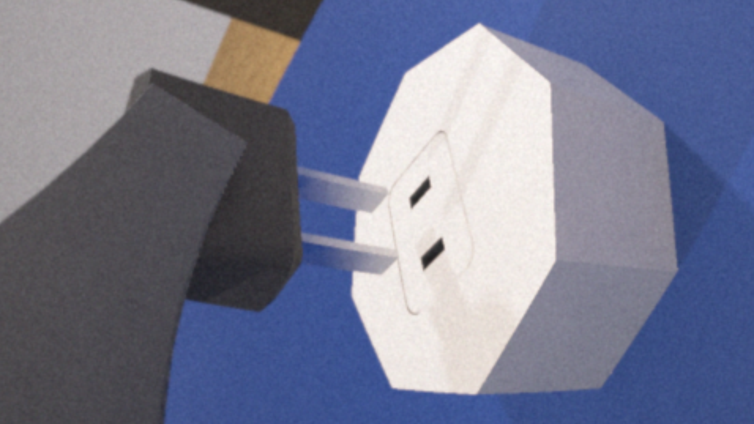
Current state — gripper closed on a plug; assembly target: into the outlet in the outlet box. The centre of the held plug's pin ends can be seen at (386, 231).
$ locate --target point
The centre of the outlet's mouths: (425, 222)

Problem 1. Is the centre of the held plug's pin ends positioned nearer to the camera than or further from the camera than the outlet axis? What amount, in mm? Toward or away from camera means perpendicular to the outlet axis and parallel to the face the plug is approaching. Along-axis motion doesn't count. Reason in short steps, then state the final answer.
Leading end at (386, 231), outlet at (425, 222)
Gap along the axis ≈ 6.1 mm
Pushed straight in, it lands at (416, 236)
Its miss has a component of 7.0 px further from the camera
Scale that way ≈ 2.85 px/mm
Offset = 7.0 / 2.85 = 2.5 mm
=> Further, 2.5 mm
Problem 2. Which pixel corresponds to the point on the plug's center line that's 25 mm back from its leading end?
(245, 202)
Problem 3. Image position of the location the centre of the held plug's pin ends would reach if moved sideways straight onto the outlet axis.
(395, 216)
